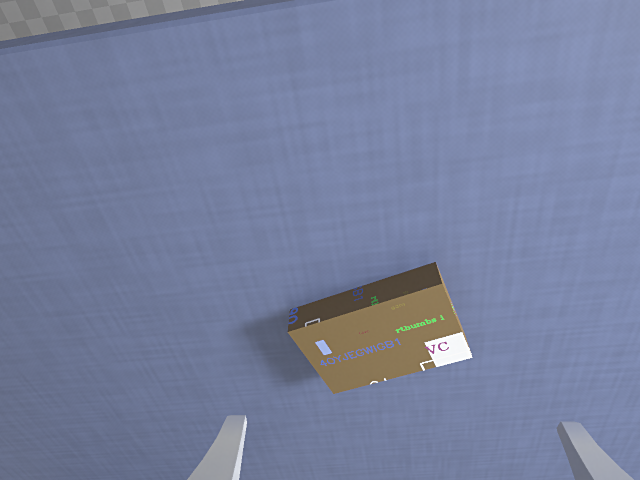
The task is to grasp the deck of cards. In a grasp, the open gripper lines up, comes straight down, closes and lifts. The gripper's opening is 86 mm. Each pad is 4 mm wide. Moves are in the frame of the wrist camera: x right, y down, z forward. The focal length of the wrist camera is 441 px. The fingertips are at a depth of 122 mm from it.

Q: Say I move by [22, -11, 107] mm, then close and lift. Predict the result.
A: The fingers miss it, and close on air.
